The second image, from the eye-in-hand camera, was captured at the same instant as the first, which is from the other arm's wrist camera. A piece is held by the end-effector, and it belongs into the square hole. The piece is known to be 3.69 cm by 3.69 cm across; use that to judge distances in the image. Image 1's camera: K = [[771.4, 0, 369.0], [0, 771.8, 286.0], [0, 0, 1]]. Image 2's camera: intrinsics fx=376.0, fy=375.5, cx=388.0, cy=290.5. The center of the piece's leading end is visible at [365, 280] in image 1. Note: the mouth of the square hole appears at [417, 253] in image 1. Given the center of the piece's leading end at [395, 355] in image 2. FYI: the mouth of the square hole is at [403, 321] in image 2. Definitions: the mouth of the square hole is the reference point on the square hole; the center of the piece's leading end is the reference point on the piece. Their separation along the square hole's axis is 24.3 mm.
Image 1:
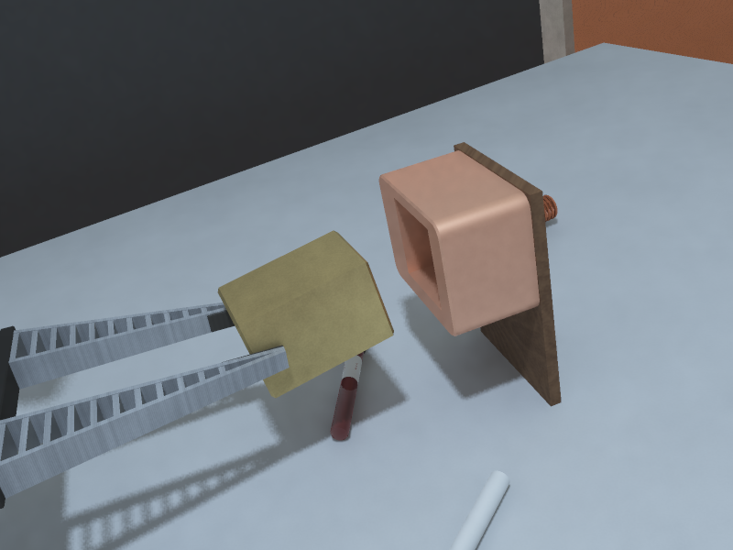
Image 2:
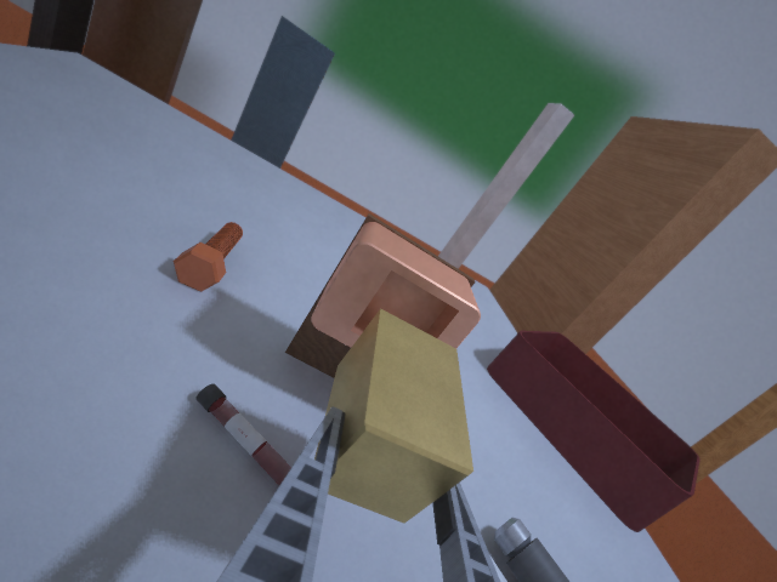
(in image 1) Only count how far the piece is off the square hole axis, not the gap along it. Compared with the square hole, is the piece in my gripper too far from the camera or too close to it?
It's too far from the camera.
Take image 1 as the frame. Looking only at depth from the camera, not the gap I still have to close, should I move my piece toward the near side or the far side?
Toward the near side.
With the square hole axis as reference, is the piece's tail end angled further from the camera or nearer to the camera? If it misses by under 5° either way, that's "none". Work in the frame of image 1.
none
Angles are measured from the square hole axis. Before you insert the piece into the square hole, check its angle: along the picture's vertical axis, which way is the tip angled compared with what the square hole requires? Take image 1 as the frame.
Up
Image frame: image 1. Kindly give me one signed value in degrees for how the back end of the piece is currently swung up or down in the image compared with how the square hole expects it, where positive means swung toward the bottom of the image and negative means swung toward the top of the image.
+8°
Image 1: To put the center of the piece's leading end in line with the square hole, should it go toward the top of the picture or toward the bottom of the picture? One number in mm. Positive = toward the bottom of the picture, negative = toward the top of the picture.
-3.9
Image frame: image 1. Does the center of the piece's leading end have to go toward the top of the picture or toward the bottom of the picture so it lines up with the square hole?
Up
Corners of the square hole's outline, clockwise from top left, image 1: [393, 197], [427, 229], [441, 310], [408, 273]
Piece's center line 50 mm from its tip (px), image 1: [258, 336]
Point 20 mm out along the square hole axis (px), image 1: [373, 268]
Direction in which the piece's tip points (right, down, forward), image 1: [0.87, -0.45, 0.18]
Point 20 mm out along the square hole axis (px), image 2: [403, 343]
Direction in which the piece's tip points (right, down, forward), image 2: [0.06, -0.53, 0.84]
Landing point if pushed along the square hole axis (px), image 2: [397, 327]
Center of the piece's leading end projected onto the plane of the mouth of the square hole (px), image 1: [418, 262]
